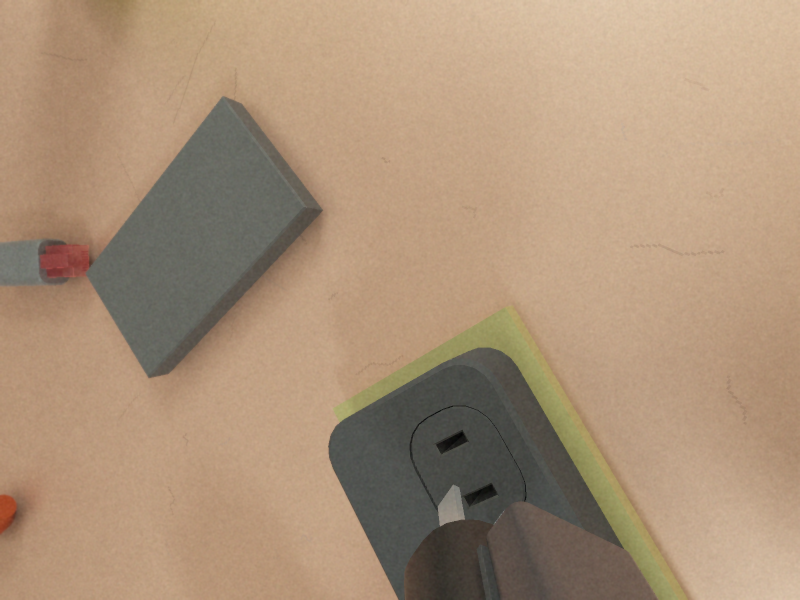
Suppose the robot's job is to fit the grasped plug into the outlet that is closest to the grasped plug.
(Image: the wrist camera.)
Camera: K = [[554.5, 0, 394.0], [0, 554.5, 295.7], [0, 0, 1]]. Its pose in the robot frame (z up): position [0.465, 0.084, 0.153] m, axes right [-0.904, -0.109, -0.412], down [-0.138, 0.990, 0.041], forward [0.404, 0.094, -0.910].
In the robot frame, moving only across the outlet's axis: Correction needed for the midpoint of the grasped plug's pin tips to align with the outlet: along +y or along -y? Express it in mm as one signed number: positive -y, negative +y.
5.9
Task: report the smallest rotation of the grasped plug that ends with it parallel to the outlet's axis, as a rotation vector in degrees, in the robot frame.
[14, 26, 0]
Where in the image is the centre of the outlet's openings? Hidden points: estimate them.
[465, 469]
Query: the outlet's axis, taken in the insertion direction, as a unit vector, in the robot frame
[0.00, 0.00, -1.00]
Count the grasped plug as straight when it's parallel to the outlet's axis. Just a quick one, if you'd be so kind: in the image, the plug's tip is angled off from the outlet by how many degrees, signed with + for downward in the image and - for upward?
-16°
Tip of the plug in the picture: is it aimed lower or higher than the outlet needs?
higher
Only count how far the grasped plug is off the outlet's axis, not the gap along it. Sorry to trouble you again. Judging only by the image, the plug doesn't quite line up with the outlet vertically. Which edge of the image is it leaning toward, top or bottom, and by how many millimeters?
Bottom, 6.3 mm
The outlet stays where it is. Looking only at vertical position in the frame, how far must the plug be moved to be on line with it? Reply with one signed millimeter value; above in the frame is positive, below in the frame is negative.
+6.3 mm
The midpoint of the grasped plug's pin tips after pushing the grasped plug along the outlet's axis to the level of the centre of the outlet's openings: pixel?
[479, 500]
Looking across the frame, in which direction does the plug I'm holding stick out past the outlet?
To the right.
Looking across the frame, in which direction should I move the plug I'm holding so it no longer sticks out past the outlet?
To the left.
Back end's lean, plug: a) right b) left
a
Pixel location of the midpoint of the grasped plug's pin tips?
[474, 508]
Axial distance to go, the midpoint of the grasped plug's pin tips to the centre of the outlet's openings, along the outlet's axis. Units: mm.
4.3 mm
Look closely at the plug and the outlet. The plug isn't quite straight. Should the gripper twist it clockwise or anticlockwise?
clockwise
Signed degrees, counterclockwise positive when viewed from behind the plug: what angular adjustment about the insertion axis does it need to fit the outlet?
-26
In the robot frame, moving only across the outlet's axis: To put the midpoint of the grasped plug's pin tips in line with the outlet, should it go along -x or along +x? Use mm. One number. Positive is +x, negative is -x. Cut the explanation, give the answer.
4.0
